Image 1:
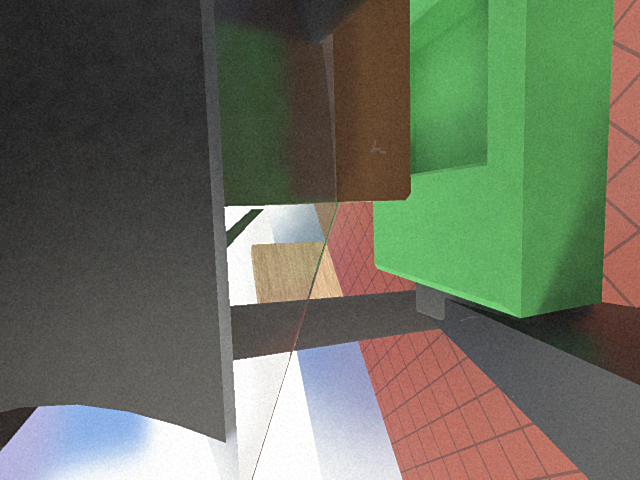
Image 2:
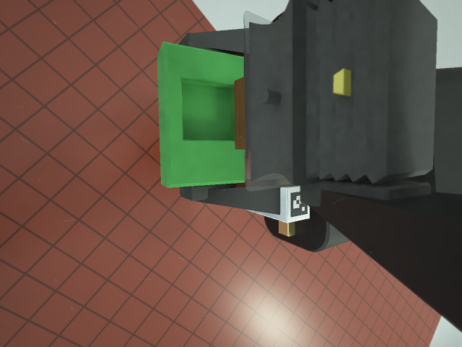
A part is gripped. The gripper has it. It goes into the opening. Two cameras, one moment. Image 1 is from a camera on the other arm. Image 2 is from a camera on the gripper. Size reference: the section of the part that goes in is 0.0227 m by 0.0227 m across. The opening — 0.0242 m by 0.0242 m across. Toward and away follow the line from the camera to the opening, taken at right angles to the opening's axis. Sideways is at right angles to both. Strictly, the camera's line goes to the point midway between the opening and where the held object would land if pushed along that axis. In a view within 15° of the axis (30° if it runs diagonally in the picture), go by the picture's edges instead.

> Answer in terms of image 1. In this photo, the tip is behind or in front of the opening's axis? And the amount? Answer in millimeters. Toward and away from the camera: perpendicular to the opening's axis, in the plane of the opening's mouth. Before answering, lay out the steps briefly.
Image 1: tip at (337, 98), opening at (423, 93)
Image 2: tip at (257, 118), opening at (211, 110)
Let g be the gap along the axis, d the offset away from image 1's camera, and s the offset downward in image 1
s ≈ 1.4 mm
In image 1 it looks 8.8 mm out along the axis: 0.82 g + 0.57 d - 0.01 s = 8.8
In image 2 it looks 14.2 mm out along the axis: 0.39 g - 0.64 d - 0.66 s = 14.2
Solving: g = 19.1 mm, d = -12.0 mm
Final answer: in front, 12.0 mm
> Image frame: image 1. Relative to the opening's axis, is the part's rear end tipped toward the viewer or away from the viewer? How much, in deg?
toward, 10 degrees
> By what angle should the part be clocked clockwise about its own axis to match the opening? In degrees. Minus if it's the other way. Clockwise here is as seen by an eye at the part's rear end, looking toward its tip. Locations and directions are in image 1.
0
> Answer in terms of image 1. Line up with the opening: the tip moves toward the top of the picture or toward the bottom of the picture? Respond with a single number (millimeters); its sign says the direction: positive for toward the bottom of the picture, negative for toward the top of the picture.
-1.4
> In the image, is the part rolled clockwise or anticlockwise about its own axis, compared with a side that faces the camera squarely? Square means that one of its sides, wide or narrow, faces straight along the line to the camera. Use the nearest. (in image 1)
anticlockwise
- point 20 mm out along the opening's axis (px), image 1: (300, 82)
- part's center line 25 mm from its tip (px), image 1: (41, 50)
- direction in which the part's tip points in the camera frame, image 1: [0.87, -0.07, 0.50]
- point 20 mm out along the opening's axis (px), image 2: (232, 100)
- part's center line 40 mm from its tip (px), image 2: (375, 94)
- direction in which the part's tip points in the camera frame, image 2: [-0.59, -0.04, 0.80]
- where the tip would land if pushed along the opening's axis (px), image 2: (234, 124)
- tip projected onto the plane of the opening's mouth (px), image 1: (476, 108)
